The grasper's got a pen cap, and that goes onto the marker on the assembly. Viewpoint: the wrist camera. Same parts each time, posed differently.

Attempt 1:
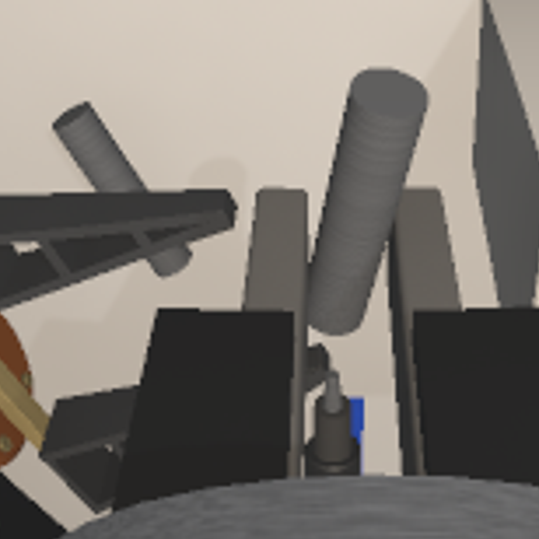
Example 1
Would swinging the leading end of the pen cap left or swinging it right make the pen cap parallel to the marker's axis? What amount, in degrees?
9° right
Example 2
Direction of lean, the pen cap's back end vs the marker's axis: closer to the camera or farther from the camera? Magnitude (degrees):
10° closer
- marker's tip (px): (332, 373)
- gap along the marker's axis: 22.7 mm

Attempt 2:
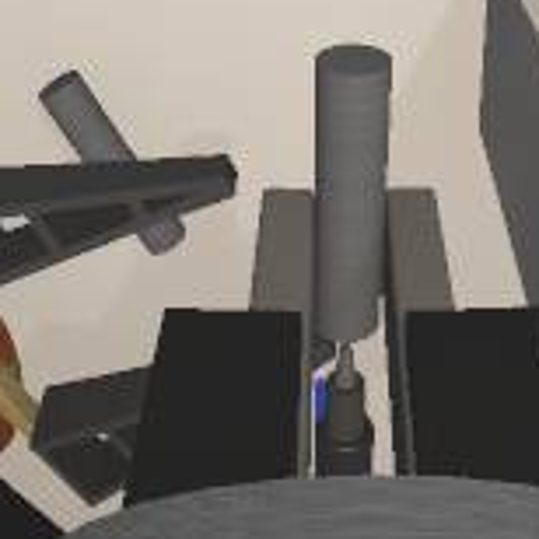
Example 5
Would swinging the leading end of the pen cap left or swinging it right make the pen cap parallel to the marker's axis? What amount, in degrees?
1° right
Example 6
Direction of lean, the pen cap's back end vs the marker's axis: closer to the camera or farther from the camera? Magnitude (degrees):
2° farther
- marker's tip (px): (345, 347)
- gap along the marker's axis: 10.3 mm

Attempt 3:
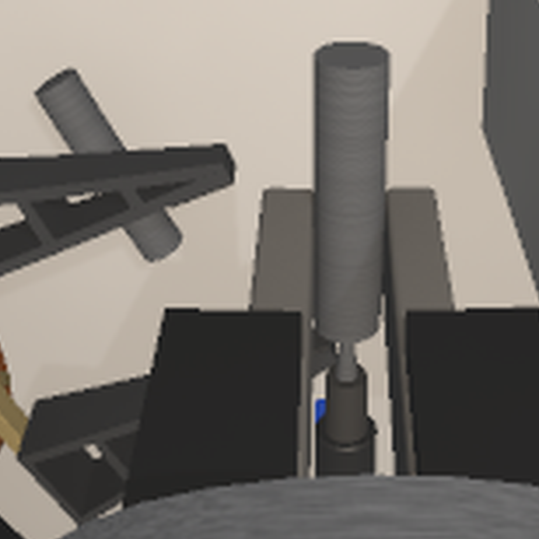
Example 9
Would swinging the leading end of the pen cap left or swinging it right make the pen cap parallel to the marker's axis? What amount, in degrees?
0°
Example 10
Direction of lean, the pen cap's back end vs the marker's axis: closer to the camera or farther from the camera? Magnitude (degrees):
0°
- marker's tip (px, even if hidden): (347, 336)
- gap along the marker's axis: 3.0 mm

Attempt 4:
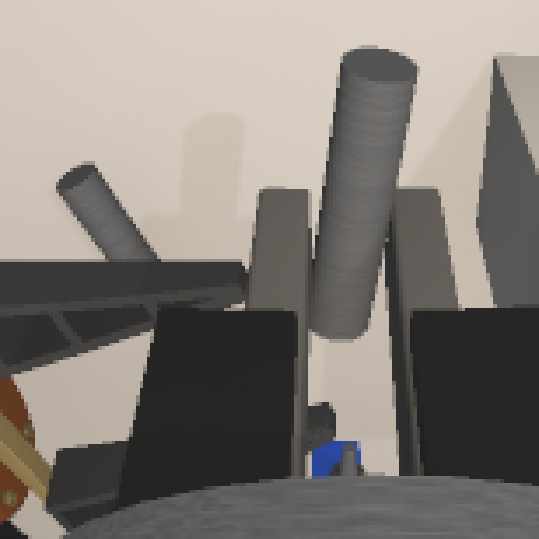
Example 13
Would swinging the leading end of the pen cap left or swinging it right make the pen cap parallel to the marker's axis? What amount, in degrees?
5° right
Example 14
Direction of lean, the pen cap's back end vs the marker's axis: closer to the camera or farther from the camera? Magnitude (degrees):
0°
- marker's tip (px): (349, 447)
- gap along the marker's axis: 38.9 mm

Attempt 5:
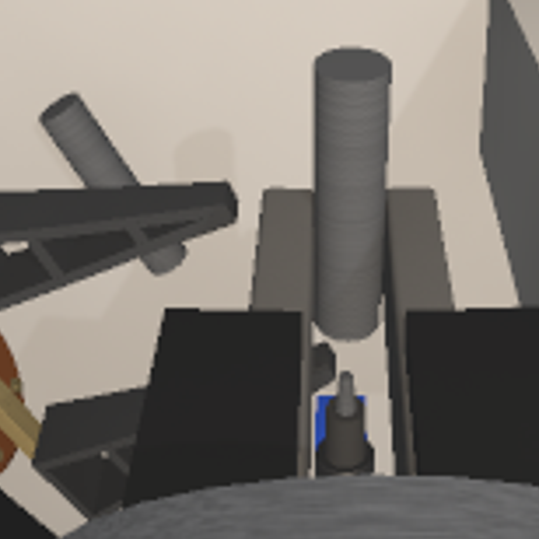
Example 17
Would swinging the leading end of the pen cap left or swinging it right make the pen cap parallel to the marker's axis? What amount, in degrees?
0°
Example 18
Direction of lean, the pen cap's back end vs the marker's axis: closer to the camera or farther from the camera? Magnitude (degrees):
0°
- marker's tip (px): (346, 375)
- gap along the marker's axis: 15.5 mm

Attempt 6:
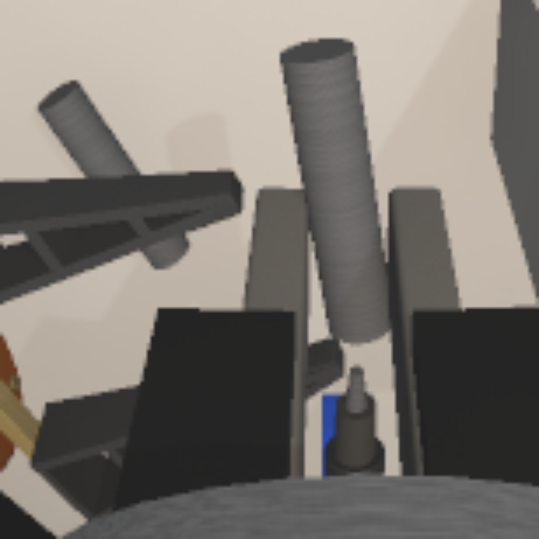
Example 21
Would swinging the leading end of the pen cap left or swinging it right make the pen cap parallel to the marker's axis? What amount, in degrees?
9° left
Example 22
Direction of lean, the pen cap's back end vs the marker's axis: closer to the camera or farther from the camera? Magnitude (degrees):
8° farther
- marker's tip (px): (356, 370)
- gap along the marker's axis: 10.6 mm
